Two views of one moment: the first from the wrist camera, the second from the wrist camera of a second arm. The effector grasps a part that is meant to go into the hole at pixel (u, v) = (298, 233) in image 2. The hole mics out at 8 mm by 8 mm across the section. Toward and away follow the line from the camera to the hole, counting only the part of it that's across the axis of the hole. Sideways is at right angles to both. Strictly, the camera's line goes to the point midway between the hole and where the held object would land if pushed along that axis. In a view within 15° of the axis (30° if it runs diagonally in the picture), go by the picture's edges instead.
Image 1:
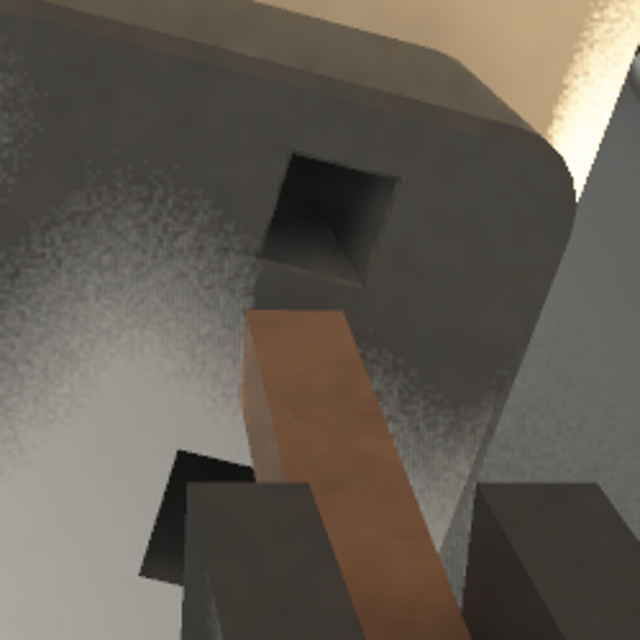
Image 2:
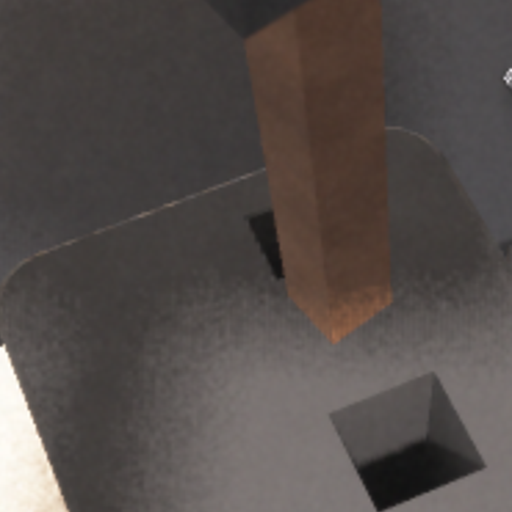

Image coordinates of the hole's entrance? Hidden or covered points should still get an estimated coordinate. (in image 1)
(327, 220)
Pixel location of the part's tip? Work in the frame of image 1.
(290, 355)
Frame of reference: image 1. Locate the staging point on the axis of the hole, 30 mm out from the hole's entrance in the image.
(401, 349)
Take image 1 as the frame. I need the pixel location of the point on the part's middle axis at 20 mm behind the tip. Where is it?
(317, 448)
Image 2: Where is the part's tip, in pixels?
(339, 300)
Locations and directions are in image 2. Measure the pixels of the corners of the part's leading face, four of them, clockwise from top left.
(288, 296), (345, 255), (391, 303), (333, 346)
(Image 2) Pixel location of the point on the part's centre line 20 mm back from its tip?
(327, 182)
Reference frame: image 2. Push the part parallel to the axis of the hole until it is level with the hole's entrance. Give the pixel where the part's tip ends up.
(339, 310)
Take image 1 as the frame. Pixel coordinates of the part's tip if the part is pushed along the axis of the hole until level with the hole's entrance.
(287, 347)
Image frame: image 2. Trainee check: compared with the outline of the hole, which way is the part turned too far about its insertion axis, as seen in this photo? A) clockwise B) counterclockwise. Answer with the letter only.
B
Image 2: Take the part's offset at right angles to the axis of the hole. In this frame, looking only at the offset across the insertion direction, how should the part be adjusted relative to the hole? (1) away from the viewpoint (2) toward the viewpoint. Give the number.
1
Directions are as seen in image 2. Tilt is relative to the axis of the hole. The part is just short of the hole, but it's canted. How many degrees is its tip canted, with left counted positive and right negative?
-2°
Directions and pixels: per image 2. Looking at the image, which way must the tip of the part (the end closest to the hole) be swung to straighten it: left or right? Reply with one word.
left
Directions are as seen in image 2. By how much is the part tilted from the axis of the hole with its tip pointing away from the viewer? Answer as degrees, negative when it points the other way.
1
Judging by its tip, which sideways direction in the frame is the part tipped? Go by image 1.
Right
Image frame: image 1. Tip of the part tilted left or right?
Right
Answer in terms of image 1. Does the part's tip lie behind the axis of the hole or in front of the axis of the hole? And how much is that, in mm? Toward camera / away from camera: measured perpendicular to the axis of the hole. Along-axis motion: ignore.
7.4 mm behind
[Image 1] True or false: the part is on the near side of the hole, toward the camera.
False
